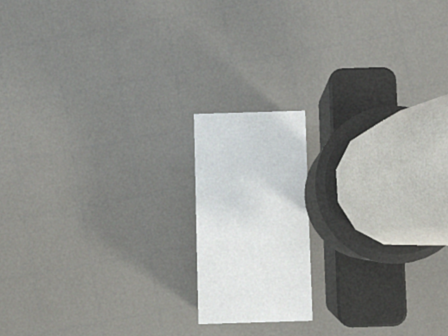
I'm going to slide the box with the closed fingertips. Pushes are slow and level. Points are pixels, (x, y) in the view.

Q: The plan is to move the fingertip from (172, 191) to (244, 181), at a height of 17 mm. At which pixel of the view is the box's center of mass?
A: (252, 217)

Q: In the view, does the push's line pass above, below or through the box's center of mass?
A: Above it

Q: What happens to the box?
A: It slides, and turns clockwise by about 20° (seen from above).
